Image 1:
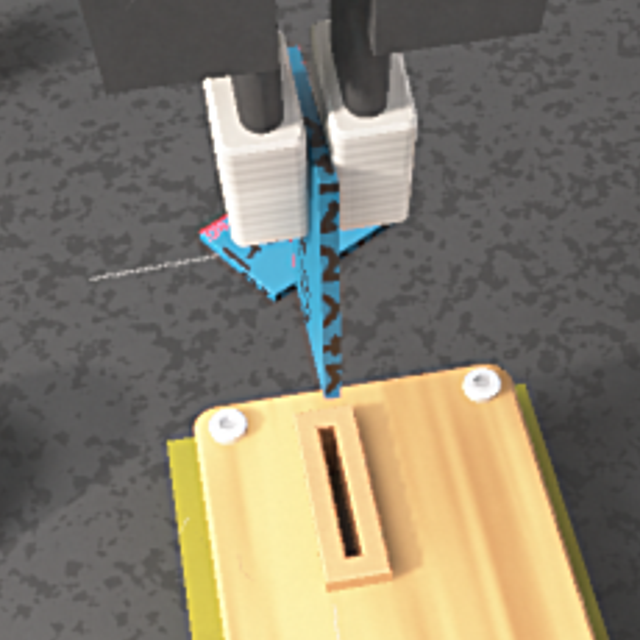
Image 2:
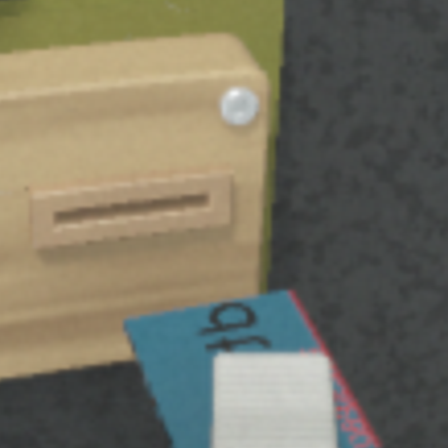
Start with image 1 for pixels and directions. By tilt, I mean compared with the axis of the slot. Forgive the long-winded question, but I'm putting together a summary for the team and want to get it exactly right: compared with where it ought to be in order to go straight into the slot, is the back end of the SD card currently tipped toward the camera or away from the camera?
Away
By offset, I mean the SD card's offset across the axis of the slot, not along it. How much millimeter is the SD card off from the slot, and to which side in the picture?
1.3 mm to the left
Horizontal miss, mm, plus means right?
-1.3 mm
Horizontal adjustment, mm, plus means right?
1.3 mm
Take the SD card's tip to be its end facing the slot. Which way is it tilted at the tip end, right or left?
left
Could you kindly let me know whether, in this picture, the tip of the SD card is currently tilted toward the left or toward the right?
The tip is tilted toward the left.
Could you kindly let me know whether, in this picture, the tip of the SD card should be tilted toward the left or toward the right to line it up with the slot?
The tip should be tilted toward the right.
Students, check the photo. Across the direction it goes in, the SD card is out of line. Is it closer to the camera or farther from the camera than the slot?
Farther
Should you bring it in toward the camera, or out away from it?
In toward the camera
